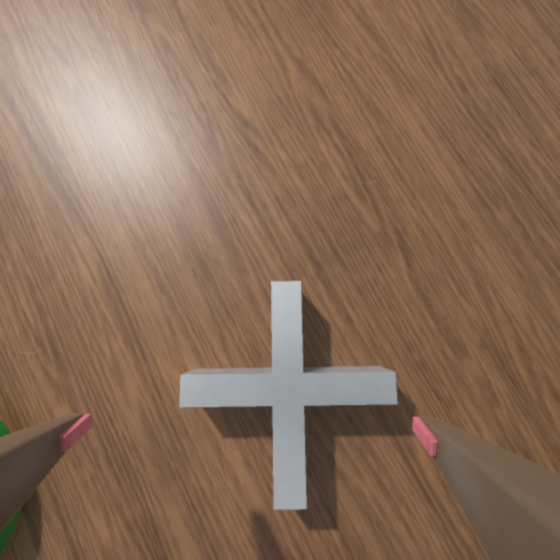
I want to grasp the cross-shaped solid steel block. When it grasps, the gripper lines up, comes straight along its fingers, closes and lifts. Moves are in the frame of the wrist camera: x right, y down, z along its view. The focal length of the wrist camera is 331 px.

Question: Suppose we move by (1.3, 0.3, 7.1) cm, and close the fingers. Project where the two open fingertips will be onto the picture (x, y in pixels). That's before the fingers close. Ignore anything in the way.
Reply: (189, 369) and (383, 371)

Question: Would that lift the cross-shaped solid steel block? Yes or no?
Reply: No

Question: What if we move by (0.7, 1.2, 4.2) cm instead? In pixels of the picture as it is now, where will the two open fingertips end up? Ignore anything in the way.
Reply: (160, 406) and (391, 408)

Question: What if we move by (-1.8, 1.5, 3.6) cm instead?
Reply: (96, 420) and (337, 422)
